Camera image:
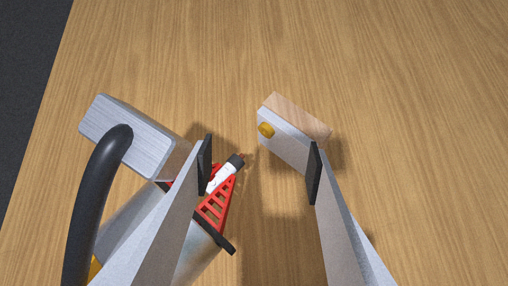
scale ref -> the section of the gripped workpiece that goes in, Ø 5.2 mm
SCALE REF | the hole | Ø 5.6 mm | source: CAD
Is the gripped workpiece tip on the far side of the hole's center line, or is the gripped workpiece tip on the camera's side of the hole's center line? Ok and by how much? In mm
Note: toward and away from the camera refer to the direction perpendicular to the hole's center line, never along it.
Unclear from this view: probably between 2 mm to the camera's side and 9 mm to the far side. A closer look or another angle would help.
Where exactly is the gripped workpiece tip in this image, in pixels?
(243, 154)
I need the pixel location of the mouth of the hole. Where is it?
(264, 132)
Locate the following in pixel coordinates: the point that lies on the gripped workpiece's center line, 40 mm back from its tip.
(212, 187)
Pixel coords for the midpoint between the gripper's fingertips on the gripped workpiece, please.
(227, 170)
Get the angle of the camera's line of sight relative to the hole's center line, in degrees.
69°
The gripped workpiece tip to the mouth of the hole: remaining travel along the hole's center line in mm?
30 mm
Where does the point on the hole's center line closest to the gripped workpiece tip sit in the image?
(243, 154)
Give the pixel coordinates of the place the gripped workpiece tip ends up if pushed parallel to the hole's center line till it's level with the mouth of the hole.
(264, 132)
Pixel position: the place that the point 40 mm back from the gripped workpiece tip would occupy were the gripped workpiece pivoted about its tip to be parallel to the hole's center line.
(212, 187)
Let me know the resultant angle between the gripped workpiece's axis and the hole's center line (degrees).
0°
